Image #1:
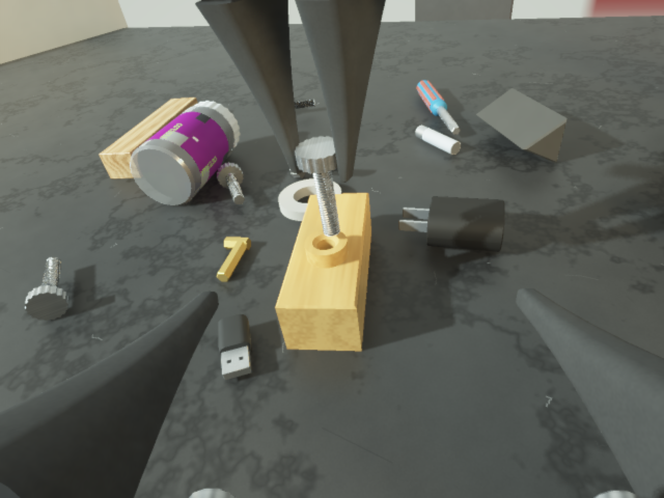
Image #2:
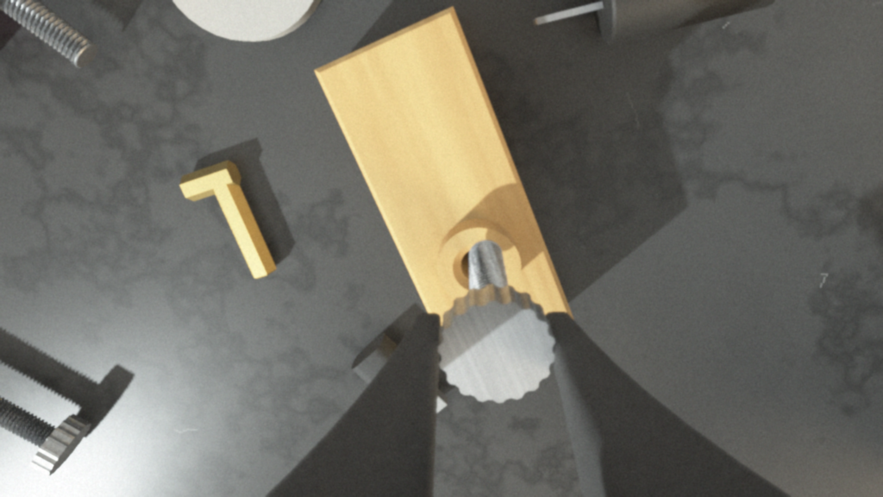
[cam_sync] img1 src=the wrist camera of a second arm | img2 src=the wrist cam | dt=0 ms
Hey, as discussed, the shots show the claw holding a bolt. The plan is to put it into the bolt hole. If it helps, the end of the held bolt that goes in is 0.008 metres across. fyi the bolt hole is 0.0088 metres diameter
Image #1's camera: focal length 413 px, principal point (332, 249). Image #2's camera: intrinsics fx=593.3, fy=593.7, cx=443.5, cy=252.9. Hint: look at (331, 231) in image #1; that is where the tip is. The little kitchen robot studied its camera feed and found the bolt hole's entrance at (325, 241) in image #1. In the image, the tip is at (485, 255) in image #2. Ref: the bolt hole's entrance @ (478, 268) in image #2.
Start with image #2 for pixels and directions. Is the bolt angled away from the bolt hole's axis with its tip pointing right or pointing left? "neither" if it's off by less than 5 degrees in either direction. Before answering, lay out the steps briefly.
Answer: Tip at (485, 255)
30 mm back along its center line: (492, 316)
If it were straight, that would be at (490, 309)
The difference has a component of 1.8 px right
At about 5.47 px/mm, that's 1.8 / 5.47 = 0.3 mm
Its back end leans asin(0.3 / 30) = 1° that way, so its tip points left
Answer: neither
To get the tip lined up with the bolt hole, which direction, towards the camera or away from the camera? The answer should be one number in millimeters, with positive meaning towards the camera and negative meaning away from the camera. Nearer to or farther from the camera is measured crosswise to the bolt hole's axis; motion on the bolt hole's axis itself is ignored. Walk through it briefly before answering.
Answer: Image #2: tip at (485, 255), bolt hole at (478, 268)
Image #1: tip at (331, 231), bolt hole at (325, 241)
Let g be the gap along the axis, d the offset away from image #2's camera, and s the offset to the right in image #2
s ≈ 1.7 mm
In image #2 it looks -2.9 mm out along the axis: 0.35 g + 0.94 d - 0.02 s = -2.9
In image #1 it looks 4.1 mm out along the axis: 0.8 g - 0.51 d - 0.31 s = 4.1
Solving: g = 3.1 mm, d = -4.2 mm
Answer: -4.2
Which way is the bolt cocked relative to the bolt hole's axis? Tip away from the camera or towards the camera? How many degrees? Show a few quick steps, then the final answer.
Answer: If it were straight, the bolt would be seen about 19° from end-on
It's seen about 22° from end-on
Its back end leans 22 - 19 = 3° away from the camera, so its tip points towards the camera
Answer: towards, 3 degrees
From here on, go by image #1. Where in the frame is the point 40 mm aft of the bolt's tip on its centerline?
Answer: (319, 154)
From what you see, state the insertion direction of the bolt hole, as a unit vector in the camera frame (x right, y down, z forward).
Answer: [0.12, 0.78, 0.62]
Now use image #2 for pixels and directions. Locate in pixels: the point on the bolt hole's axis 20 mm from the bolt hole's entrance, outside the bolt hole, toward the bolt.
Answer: (480, 302)
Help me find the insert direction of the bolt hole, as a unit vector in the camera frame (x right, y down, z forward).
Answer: [0.04, -0.33, 0.94]
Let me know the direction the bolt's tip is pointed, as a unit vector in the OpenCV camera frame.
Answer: [0.02, -0.37, 0.93]
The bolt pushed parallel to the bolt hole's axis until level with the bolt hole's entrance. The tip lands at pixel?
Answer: (485, 250)
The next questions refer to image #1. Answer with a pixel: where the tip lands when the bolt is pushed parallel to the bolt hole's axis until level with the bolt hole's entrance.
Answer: (332, 237)
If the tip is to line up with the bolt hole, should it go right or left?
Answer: left
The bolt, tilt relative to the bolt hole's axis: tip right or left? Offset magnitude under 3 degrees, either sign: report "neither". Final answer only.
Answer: neither
